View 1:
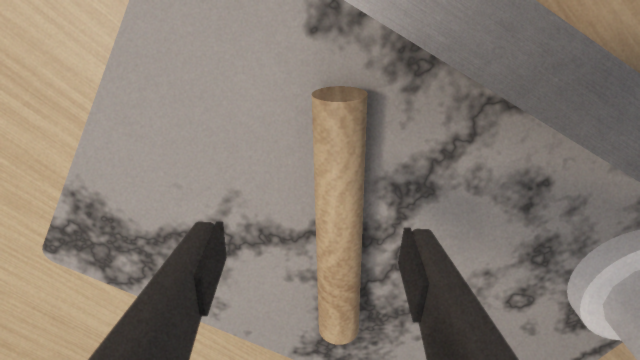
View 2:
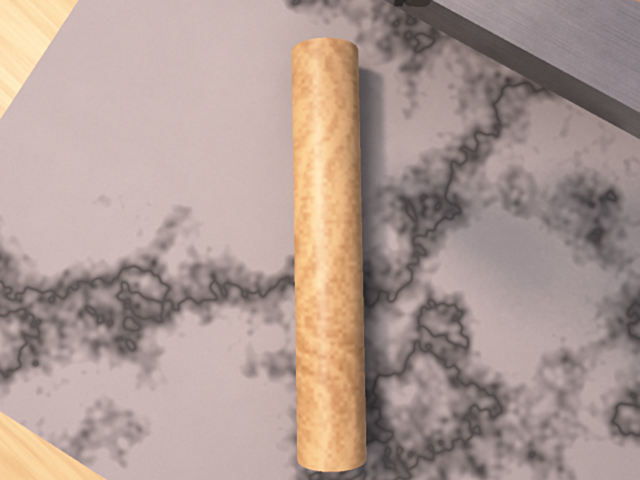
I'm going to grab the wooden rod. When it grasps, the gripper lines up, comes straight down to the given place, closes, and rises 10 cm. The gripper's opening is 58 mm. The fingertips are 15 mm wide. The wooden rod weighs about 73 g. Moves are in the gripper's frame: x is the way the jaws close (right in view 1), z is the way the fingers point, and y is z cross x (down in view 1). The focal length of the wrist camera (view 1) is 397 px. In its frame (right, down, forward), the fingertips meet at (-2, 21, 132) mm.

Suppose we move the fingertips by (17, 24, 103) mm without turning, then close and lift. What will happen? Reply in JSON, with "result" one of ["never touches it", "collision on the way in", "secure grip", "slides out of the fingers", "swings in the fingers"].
{"result": "secure grip"}

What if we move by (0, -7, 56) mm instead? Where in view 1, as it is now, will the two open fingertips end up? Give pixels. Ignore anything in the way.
(251, 151) and (380, 156)

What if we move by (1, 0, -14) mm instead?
(219, 268) and (412, 274)

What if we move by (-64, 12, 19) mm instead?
(72, 229) and (223, 234)

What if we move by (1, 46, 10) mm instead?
(241, 316) and (382, 320)

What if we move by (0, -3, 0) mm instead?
(224, 233) and (401, 239)

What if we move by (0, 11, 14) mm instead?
(235, 241) and (389, 246)

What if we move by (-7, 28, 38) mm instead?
(233, 238) and (362, 242)
